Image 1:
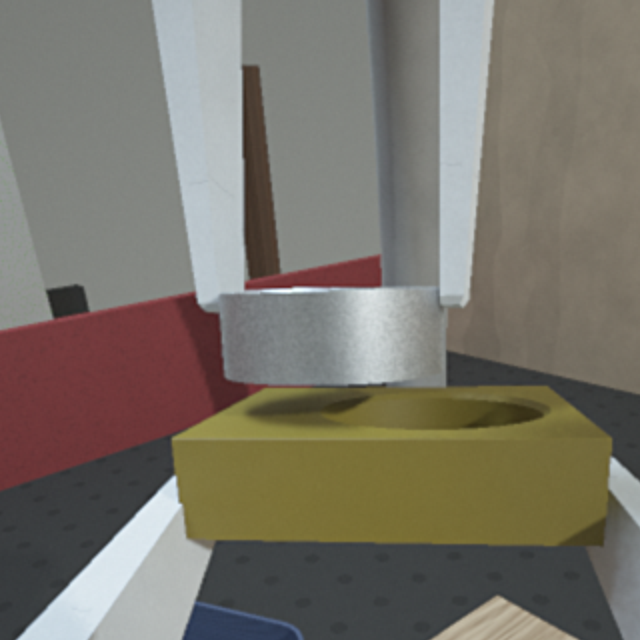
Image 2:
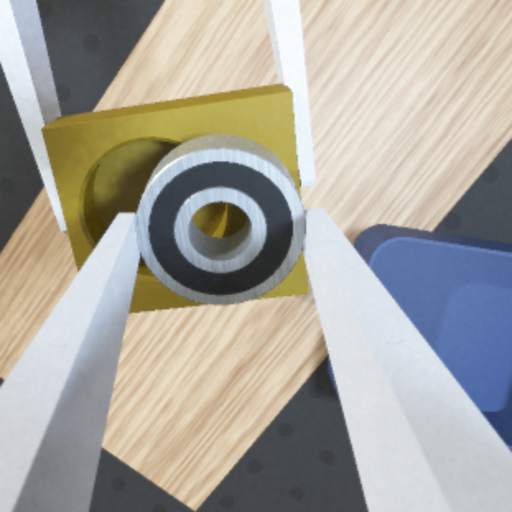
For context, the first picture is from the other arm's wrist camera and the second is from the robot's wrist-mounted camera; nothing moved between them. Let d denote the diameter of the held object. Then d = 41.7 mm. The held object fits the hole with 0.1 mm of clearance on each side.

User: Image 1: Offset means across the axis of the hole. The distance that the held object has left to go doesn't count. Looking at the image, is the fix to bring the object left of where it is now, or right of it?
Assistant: The fix is to bring it right.
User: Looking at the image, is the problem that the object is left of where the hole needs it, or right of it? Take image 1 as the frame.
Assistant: It's left of it.
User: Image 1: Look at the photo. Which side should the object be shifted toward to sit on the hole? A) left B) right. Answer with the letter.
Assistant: B
